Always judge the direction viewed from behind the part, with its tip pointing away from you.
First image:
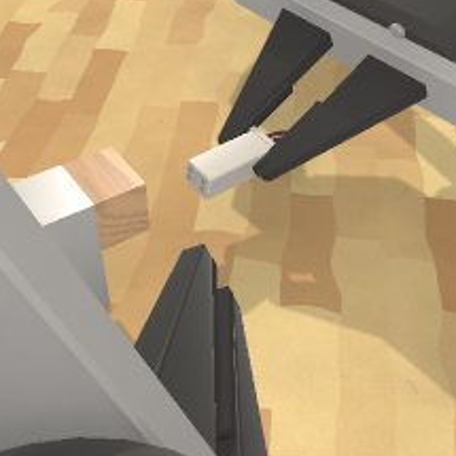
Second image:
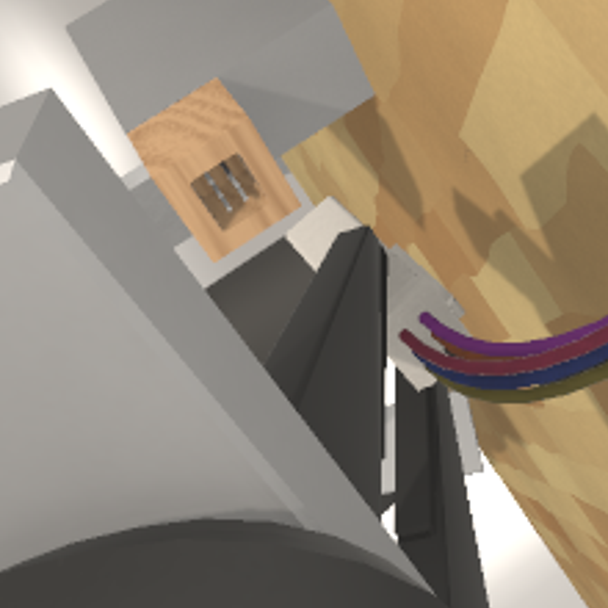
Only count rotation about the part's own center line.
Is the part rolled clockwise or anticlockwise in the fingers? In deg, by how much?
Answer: Anticlockwise, 7 degrees

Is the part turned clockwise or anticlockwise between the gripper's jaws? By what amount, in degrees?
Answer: Anticlockwise, 7 degrees
